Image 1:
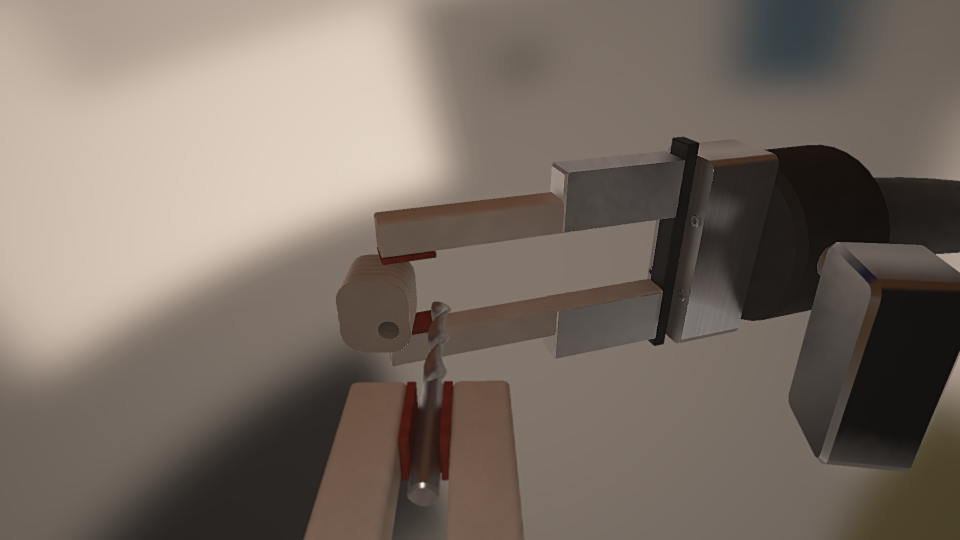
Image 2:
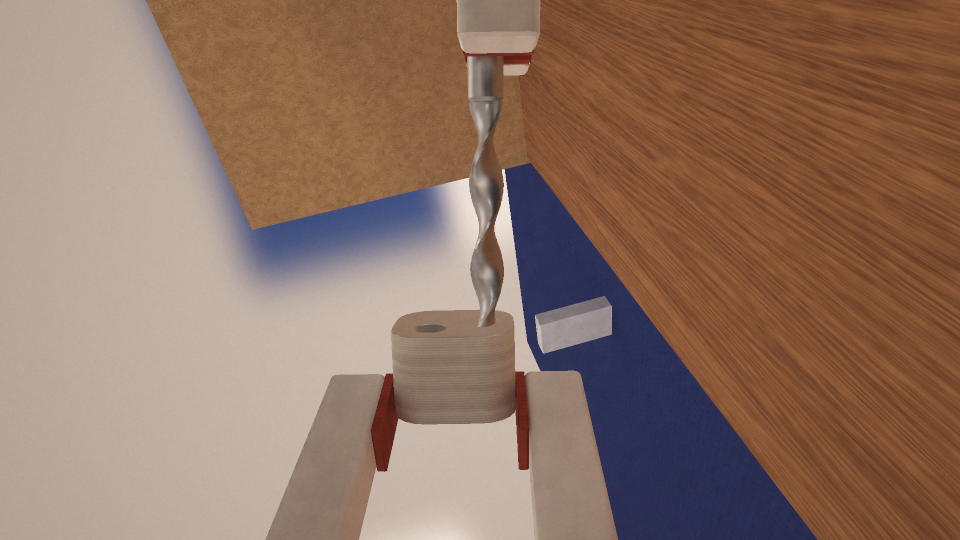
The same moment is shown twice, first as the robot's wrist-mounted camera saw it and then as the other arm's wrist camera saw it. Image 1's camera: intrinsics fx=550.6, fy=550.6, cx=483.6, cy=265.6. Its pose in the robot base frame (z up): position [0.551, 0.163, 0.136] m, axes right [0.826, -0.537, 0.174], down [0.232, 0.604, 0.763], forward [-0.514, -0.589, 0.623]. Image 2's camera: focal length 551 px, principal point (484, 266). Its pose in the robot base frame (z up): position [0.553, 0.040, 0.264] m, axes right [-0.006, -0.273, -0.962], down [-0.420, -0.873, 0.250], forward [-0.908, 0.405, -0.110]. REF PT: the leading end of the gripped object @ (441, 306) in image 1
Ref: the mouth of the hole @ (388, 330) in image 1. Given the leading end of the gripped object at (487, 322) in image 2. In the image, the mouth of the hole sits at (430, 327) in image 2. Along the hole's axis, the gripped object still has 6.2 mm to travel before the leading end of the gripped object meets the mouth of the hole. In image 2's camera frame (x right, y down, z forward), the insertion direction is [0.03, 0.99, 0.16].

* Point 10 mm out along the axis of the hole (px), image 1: (383, 348)
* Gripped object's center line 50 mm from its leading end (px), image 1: (431, 411)
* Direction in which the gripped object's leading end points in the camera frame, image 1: [-0.02, -0.44, 0.90]
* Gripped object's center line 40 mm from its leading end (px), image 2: (485, 109)
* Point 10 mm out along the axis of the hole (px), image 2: (428, 285)
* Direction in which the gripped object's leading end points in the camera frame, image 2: [0.01, 0.98, 0.19]
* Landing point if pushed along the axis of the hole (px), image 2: (488, 353)
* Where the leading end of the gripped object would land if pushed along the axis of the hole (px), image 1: (442, 296)

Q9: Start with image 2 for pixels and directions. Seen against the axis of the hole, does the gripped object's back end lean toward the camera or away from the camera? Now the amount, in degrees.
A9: Toward, 1°

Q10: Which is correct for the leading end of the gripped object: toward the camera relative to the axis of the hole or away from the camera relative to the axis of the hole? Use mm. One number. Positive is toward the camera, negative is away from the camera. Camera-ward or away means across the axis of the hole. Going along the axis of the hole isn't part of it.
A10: 20.2

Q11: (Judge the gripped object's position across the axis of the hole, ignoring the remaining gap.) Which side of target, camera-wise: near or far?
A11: Near.

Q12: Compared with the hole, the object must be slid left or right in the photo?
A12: Left

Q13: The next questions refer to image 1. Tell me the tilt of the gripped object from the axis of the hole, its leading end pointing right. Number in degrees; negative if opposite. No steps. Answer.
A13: -1

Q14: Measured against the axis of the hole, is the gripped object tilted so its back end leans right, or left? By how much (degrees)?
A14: Right, 1°
